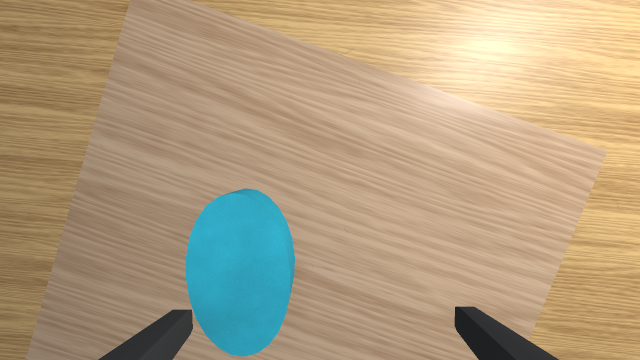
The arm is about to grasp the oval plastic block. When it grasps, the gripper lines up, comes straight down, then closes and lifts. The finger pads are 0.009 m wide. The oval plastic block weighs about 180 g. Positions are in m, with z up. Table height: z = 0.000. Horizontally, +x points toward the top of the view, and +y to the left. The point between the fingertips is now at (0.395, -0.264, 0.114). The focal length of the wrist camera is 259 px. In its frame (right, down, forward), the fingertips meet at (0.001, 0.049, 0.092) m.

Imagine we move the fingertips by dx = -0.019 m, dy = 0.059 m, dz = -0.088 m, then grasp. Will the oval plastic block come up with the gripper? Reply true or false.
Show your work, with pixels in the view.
Open fingertips: (170, 270) and (304, 269)
Their height above the table: 0.026 m
Way in: clear.
The fingers overlap it by 0.007 m from their tips.
Width at the pads: 0.069 m
Once gripped, the pads press on it head-on.
Weight: about 180 g
Center of mass: (245, 266), 0.002 m horizontally from the middle of where it's gripped
The pads can hold that.
Answer: true

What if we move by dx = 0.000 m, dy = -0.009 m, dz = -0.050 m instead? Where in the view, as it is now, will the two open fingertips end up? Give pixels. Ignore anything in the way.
(253, 264) and (424, 263)

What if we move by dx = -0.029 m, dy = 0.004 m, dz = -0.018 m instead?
(206, 358) and (422, 356)

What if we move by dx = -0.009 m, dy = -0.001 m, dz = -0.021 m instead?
(218, 309) and (431, 307)

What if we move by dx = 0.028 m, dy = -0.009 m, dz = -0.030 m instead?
(242, 222) and (442, 220)

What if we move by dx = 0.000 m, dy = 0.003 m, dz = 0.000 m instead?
(183, 319) and (445, 316)

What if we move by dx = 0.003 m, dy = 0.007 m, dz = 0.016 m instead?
(141, 343) and (460, 340)
